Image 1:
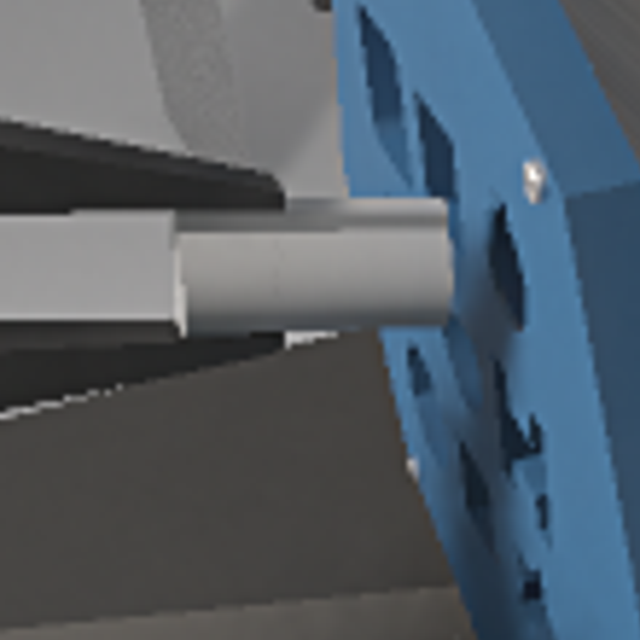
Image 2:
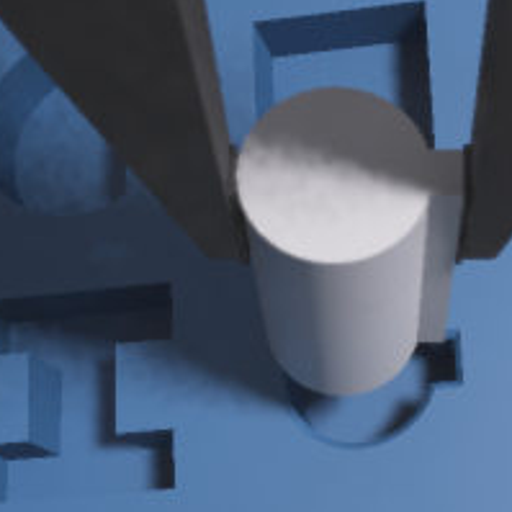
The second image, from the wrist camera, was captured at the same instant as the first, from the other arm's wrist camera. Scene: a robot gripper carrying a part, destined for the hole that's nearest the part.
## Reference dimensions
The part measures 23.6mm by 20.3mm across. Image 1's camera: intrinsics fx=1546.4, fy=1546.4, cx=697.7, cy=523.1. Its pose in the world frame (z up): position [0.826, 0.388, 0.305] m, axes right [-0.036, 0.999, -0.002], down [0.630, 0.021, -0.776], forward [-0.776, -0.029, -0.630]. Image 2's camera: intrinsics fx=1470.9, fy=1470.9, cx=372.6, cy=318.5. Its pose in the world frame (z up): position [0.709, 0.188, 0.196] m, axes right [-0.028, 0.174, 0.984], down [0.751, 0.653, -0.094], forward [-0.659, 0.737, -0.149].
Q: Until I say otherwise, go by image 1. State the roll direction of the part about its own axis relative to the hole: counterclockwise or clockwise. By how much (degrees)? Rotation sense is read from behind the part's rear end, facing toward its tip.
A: 2.6 degrees clockwise
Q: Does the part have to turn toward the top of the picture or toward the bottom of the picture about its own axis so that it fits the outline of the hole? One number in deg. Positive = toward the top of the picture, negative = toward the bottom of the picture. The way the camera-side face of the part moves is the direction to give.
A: 2.6
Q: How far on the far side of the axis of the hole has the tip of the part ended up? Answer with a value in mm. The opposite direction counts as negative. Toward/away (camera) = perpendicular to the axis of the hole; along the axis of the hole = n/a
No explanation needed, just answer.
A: 2.7
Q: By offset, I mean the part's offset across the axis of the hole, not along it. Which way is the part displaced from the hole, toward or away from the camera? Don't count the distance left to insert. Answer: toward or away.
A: away
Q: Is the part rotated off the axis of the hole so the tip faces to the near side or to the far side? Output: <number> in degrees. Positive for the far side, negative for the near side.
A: 0.8
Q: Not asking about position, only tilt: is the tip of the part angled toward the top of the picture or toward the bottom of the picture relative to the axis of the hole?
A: down
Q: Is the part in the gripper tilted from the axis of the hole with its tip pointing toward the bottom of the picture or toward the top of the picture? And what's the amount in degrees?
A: 11.0 degrees down
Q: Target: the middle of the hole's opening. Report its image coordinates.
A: (505, 269)
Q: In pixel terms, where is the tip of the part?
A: (440, 271)
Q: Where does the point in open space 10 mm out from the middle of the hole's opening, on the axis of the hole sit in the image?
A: (453, 280)
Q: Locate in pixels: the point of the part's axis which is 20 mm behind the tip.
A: (328, 273)
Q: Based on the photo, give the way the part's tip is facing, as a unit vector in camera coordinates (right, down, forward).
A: [0.93, -0.07, 0.36]
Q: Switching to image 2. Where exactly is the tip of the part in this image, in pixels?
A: (342, 322)
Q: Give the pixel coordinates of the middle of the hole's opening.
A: (355, 366)
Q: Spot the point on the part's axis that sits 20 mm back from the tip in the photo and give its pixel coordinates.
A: (339, 265)
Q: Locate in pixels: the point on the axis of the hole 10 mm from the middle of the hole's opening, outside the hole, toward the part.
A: (342, 349)
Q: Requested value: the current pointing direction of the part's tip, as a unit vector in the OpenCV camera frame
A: [0.00, 0.35, 0.94]
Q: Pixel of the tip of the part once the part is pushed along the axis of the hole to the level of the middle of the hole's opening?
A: (358, 343)
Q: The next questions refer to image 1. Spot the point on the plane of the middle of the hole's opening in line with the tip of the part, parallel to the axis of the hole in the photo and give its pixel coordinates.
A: (499, 258)
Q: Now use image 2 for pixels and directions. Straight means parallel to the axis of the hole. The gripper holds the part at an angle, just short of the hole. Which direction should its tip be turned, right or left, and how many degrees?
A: Right, 9.7 degrees
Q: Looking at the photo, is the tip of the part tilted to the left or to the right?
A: To the left.
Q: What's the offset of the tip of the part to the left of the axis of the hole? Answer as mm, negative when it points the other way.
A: -0.3
